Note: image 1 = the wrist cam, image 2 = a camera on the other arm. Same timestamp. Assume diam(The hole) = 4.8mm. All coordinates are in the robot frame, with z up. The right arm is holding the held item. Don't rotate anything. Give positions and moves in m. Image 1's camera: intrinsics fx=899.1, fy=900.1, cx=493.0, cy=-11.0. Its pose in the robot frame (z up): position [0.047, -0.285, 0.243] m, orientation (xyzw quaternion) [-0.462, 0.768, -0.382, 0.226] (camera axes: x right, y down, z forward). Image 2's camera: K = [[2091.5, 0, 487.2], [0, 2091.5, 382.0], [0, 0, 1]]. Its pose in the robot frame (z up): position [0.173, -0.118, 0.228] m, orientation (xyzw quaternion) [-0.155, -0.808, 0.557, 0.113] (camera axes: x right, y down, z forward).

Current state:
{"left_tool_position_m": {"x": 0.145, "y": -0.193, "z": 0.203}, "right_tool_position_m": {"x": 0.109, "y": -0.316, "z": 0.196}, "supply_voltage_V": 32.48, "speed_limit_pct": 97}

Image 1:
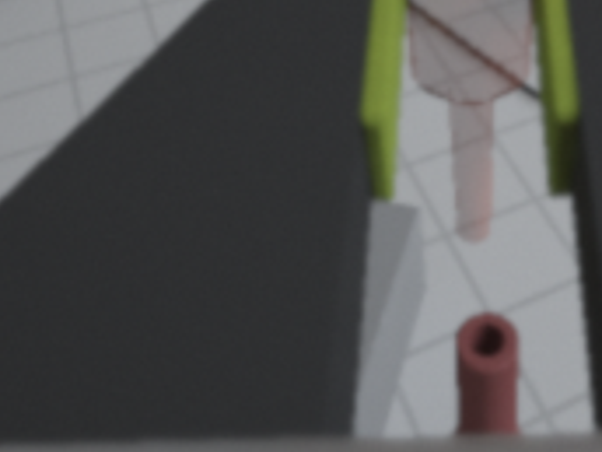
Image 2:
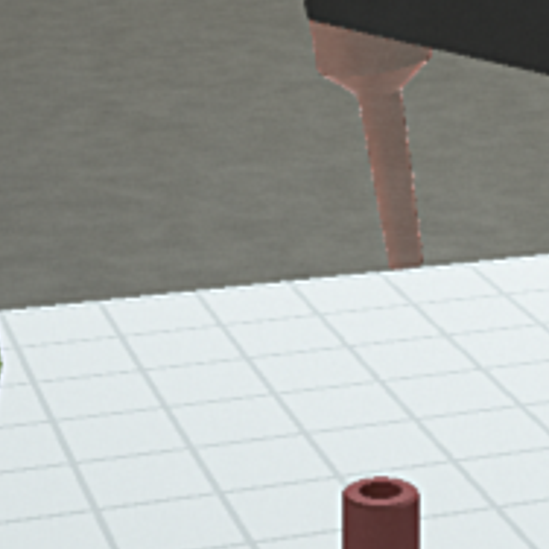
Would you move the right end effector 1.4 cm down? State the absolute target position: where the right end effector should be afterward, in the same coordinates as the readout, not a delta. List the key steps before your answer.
Now at {"x": 0.109, "y": -0.316, "z": 0.196}
Move by {"x": 0.000, "y": 0.000, "z": -0.014}
x: 0.109 + 0.000 = 0.109
y: -0.316 + 0.000 = -0.316
z: 0.196 - 0.014 = 0.182
=> {"x": 0.109, "y": -0.316, "z": 0.182}
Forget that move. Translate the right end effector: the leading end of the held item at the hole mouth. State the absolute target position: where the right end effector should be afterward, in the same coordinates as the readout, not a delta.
{"x": 0.111, "y": -0.319, "z": 0.170}
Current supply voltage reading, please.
32.48 V
